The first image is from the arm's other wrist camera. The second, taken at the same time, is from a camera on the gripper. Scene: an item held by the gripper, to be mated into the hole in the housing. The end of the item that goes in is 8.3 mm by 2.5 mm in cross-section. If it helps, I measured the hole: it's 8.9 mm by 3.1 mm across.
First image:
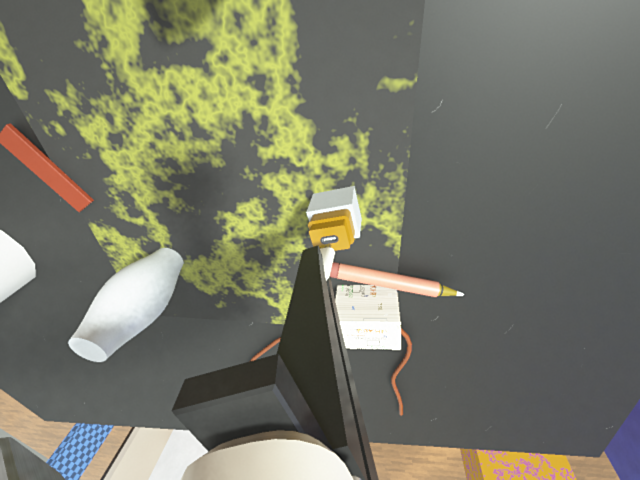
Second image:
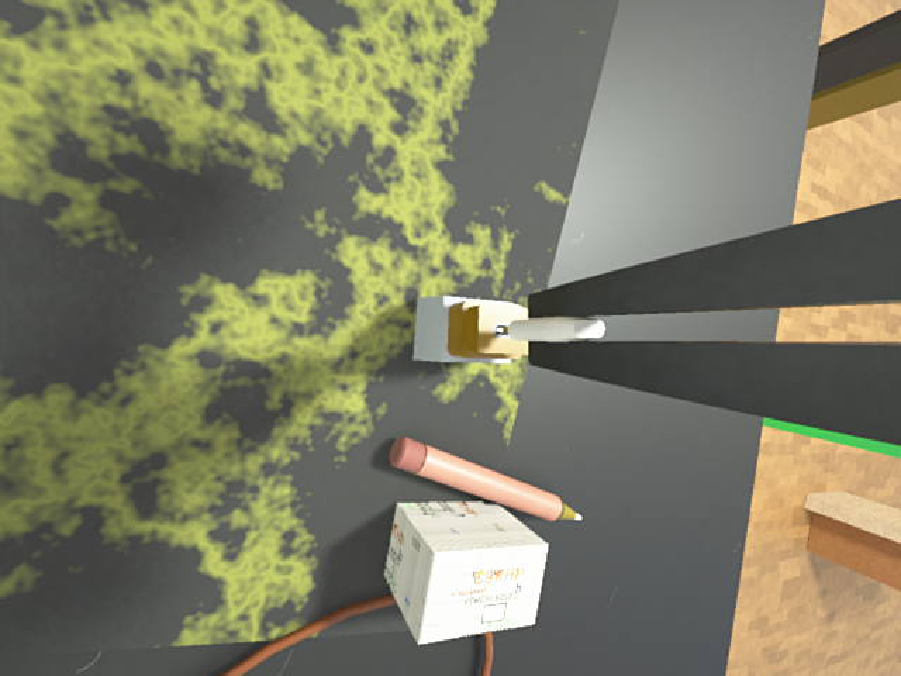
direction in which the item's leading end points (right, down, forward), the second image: [-0.42, -0.01, 0.91]
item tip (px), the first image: [324, 246]
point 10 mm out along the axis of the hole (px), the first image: [327, 248]
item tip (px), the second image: [513, 330]
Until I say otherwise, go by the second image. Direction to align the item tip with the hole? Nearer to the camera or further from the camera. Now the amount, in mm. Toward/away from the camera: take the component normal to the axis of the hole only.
2 mm further
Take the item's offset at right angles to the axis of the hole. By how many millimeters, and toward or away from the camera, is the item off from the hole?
2 mm toward the camera.
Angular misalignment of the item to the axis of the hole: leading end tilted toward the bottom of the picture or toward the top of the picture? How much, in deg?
0°
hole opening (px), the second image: [506, 330]
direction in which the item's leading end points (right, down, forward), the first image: [0.17, -0.51, 0.85]
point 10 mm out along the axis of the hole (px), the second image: [524, 330]
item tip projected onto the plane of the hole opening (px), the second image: [501, 330]
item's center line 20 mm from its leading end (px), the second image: [554, 329]
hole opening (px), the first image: [329, 239]
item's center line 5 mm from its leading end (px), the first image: [323, 251]
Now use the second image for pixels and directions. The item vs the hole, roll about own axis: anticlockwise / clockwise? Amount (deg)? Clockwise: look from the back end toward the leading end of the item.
4° anticlockwise
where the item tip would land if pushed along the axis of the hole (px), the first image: [326, 240]
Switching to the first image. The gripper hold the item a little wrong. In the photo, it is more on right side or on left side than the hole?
Left side
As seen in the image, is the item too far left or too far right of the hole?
Too far left
